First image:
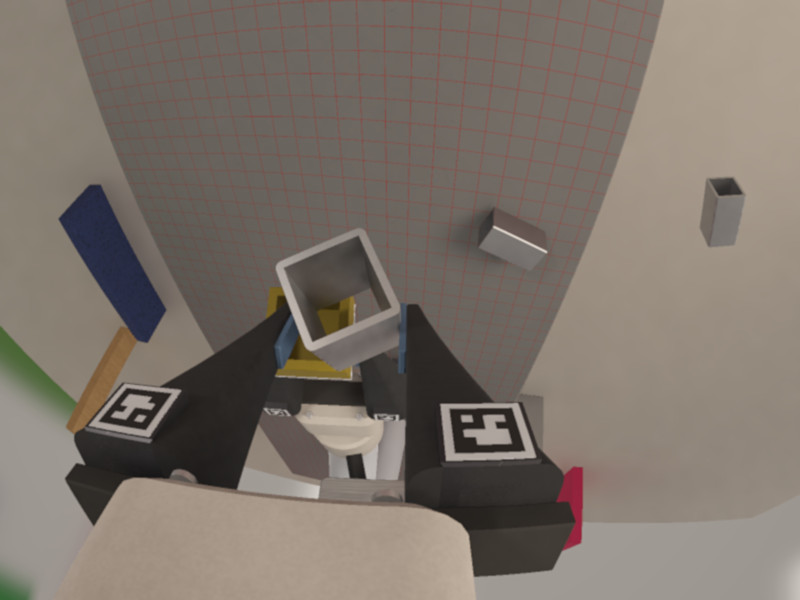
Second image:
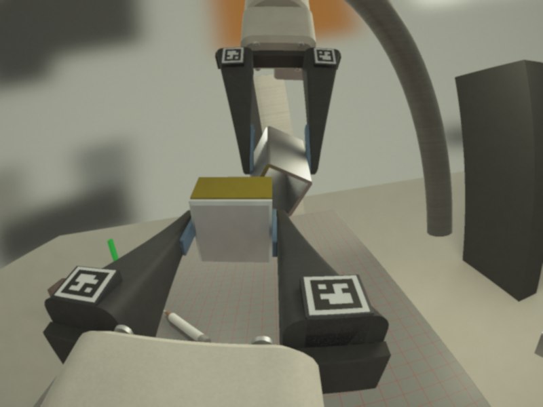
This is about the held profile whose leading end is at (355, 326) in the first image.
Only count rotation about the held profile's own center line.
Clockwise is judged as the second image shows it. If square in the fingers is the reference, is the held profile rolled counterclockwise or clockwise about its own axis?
Clockwise
